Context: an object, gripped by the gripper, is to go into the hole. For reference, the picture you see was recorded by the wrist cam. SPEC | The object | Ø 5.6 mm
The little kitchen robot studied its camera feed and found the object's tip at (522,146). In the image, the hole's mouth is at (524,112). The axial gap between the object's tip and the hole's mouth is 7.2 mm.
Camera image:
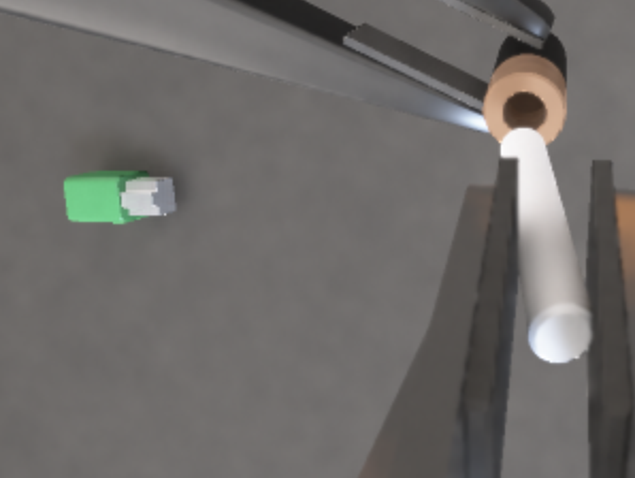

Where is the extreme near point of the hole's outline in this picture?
(527,92)
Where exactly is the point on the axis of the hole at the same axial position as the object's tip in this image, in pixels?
(521,134)
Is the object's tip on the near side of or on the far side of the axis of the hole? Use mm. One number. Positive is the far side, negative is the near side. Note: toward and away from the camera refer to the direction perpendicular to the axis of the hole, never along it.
2
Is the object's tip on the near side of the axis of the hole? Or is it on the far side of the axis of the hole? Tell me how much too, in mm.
far side, 2 mm
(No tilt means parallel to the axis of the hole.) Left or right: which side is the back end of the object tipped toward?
Right
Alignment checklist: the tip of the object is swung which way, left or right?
left
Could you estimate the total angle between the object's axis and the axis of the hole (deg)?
8°
